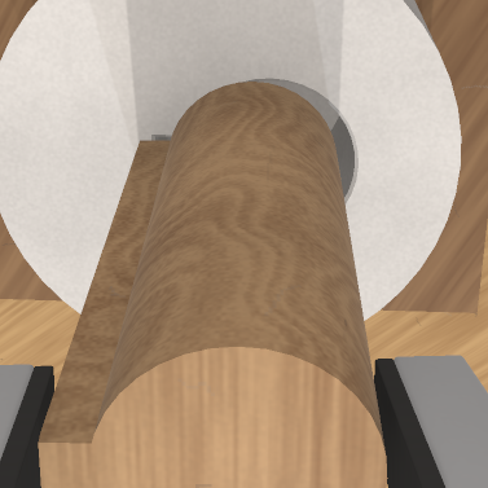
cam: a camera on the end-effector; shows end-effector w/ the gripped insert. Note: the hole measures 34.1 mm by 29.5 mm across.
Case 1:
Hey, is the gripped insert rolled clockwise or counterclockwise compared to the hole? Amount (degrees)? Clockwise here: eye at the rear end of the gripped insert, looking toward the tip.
counterclockwise, 1°
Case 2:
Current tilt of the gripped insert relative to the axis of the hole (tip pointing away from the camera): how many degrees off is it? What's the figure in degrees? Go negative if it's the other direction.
1
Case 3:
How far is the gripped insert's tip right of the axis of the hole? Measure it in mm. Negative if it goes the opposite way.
-3
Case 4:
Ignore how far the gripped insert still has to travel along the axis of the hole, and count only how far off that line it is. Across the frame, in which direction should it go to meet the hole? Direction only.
right
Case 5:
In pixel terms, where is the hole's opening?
(268, 163)
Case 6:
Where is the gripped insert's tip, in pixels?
(252, 162)
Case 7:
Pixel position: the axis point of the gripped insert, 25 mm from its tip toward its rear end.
(249, 225)
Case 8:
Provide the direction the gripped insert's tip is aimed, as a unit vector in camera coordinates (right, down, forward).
[-0.01, -0.33, 0.94]
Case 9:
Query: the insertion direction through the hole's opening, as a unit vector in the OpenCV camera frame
[0.01, -0.35, 0.94]
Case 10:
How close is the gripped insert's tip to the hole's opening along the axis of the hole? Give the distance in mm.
1 mm
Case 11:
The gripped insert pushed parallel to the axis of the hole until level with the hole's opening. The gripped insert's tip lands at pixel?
(252, 161)
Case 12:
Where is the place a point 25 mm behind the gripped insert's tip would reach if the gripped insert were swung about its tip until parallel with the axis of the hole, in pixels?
(247, 228)
